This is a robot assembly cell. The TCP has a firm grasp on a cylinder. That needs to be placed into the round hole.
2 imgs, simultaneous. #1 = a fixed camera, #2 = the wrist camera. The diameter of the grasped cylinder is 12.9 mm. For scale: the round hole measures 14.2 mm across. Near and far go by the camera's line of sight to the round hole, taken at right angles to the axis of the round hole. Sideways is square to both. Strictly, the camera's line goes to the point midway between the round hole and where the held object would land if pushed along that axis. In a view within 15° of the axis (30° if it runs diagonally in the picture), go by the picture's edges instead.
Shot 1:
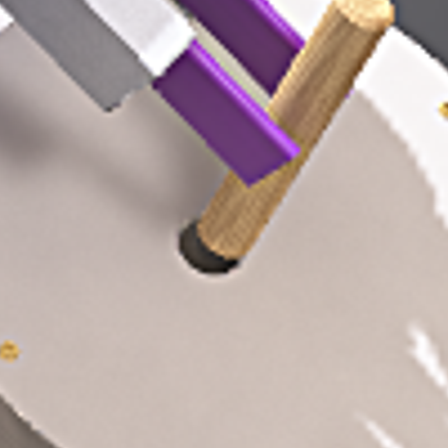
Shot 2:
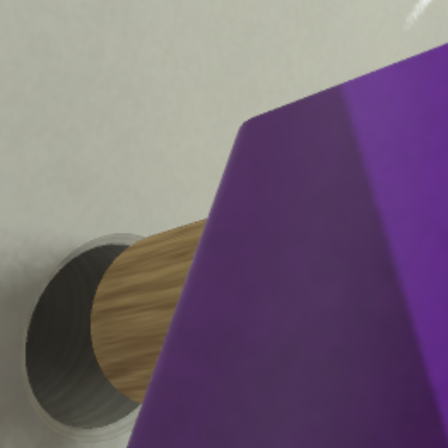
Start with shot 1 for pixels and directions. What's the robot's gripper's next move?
Swing the cylinder's back end 4° to the left and 13° nearer to the camera, pivoting on its tip. Shift the cylinder 1.7 mm to the left. Then slide it straight in.
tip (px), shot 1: (223, 238)
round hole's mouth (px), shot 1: (211, 244)
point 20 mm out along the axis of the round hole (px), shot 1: (232, 199)
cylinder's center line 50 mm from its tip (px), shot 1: (313, 89)
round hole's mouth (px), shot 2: (112, 334)
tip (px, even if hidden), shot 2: (161, 318)
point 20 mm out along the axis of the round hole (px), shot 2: (286, 354)
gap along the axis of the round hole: 4.8 mm
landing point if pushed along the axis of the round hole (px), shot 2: (124, 314)
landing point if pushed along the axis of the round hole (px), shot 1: (217, 249)
